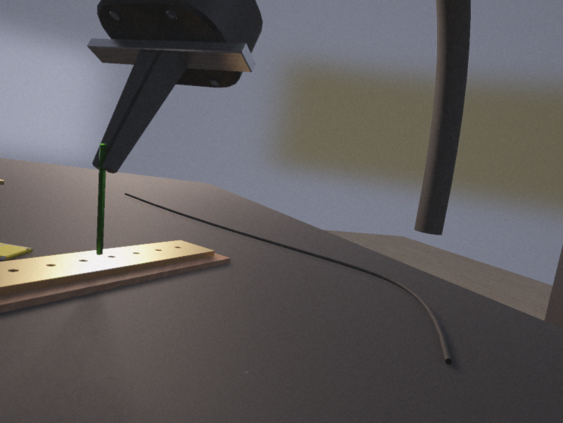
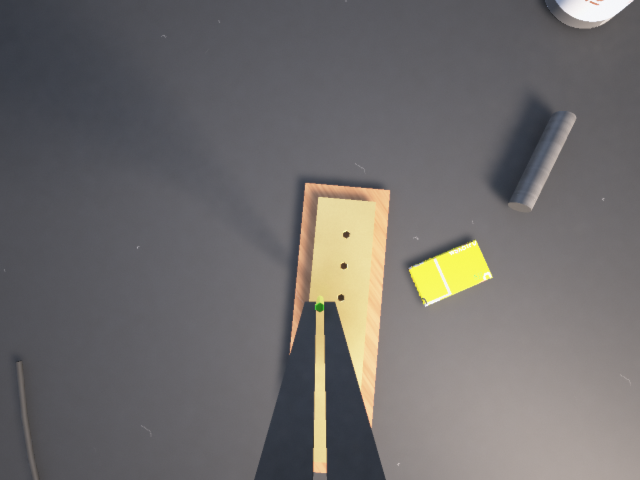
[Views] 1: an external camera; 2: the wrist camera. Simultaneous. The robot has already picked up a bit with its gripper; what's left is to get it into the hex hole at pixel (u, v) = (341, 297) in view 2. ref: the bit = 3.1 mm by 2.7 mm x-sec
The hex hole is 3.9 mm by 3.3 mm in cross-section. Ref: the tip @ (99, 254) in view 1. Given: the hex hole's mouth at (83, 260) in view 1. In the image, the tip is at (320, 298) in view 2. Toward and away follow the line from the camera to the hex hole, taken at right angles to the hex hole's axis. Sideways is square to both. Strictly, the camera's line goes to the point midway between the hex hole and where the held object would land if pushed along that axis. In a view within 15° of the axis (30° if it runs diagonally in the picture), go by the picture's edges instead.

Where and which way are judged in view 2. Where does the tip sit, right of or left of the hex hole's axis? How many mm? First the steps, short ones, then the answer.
Tip at (320, 298), hex hole at (341, 297)
Gap along the axis ≈ 5.7 mm
Pushed straight in, it lands at (320, 296)
Its miss has a component of 20.8 px left
Scale that way ≈ 2.01 px/mm
Offset = 20.8 / 2.01 = 10.3 mm
So: Left, 10.3 mm
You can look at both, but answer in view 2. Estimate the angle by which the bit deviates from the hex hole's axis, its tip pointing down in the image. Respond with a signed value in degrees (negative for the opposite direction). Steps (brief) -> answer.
Tip at (320, 298)
50 mm back along its center line: (319, 307)
If it were straight, that would be at (320, 321)
The difference has a component of 14.5 px up in the image
At about 3.22 px/mm, that's 14.5 / 3.22 = 4.5 mm
Its back end leans asin(4.5 / 50) = 5° that way, so its tip points down in the image
So: 5
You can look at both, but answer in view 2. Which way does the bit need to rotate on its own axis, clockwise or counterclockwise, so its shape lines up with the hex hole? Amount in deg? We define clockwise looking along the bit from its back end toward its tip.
Hard to tell from this view: probably between 16° clockwise and 22° counterclockwise. I'd look again from closer, or from another side.
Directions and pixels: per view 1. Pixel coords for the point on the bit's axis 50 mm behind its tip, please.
(103, 146)
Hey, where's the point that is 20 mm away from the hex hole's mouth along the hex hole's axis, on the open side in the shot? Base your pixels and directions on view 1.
(87, 219)
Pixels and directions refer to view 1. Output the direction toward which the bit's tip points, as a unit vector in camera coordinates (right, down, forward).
[-0.12, 0.97, 0.20]
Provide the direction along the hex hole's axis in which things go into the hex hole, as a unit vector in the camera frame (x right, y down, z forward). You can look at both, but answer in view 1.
[-0.16, 0.98, 0.12]
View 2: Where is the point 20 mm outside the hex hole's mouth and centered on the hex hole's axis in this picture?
(344, 304)
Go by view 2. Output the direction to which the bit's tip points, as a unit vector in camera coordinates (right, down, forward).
[0.00, 0.14, 0.99]
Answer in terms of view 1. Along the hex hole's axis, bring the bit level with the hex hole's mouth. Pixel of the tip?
(98, 266)
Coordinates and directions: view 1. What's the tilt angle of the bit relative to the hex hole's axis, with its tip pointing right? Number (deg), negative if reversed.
4
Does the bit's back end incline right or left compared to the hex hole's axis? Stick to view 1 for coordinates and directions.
Left
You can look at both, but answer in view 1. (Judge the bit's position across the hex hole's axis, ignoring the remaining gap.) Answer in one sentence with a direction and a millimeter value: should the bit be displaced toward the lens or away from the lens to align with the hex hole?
It should be displaced 8.0 mm away from the lens.
